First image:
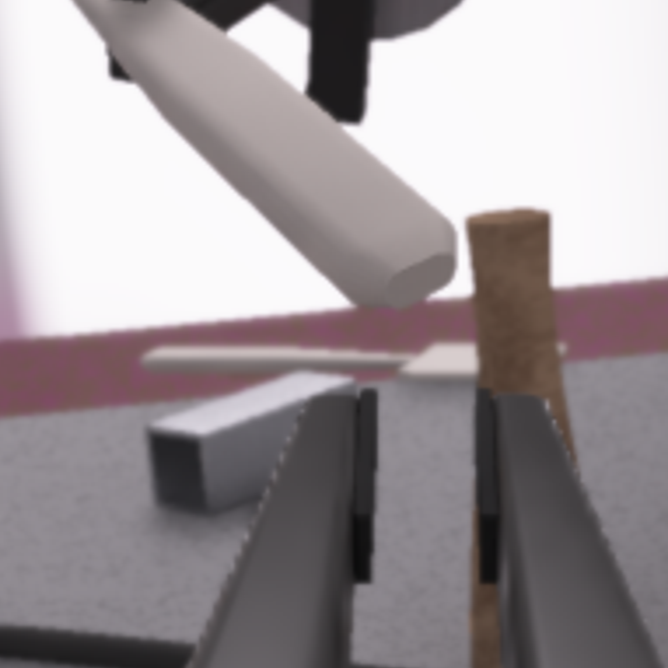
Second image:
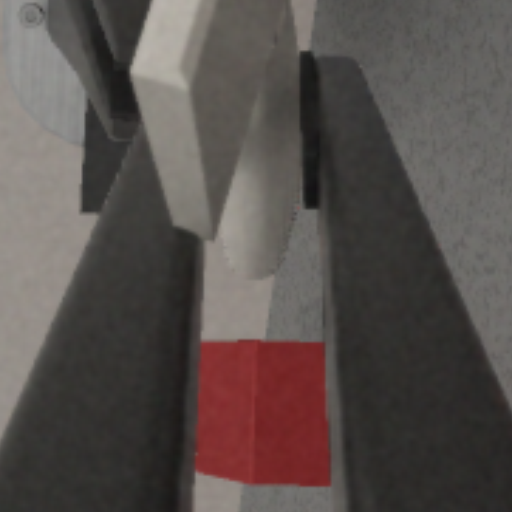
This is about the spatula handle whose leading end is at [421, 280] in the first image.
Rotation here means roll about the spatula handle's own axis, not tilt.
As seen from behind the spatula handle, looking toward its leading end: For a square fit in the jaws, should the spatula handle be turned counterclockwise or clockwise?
Counterclockwise

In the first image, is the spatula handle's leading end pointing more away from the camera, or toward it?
Toward

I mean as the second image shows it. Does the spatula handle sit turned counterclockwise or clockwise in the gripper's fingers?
Clockwise

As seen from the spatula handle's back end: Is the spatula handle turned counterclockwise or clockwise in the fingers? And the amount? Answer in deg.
Clockwise, 16 degrees
